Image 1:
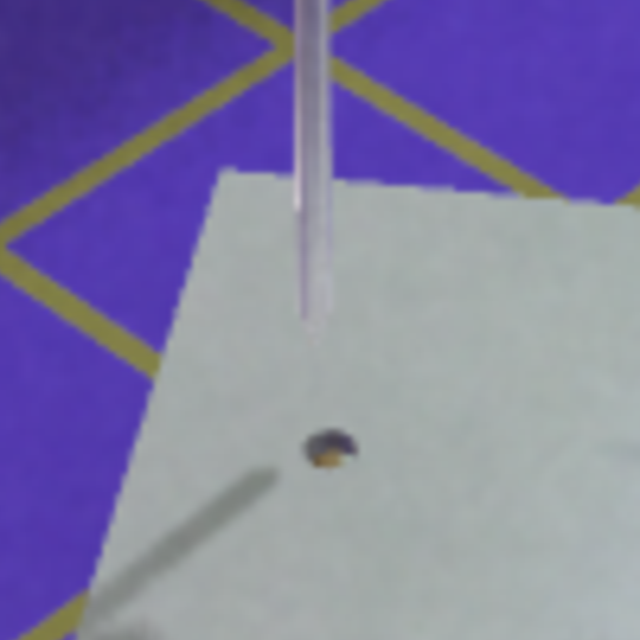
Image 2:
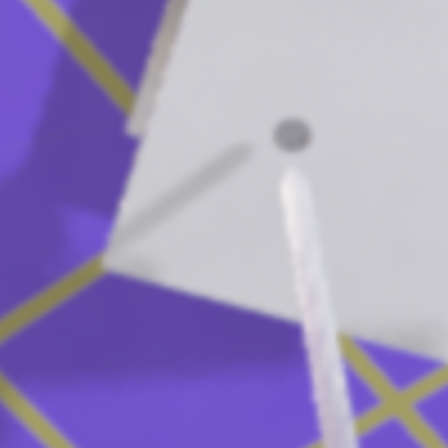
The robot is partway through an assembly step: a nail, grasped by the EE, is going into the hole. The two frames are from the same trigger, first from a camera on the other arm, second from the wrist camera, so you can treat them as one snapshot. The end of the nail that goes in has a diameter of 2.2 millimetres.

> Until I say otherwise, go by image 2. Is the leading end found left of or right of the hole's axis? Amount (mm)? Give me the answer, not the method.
0 mm
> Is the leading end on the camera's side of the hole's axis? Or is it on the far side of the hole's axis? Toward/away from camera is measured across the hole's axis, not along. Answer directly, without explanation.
Camera's side
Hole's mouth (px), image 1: [330, 449]
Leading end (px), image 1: [314, 345]
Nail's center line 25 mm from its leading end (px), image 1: [312, 22]
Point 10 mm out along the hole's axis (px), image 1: [317, 338]
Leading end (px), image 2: [291, 166]
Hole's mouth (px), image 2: [292, 135]
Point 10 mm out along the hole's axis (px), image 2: [293, 190]
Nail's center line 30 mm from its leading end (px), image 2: [328, 377]
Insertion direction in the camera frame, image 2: [0.01, -0.40, 0.91]
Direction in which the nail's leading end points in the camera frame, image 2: [-0.07, -0.40, 0.91]
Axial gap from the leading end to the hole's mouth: 8 mm
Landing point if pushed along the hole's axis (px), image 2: [290, 122]
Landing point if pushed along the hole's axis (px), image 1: [325, 435]
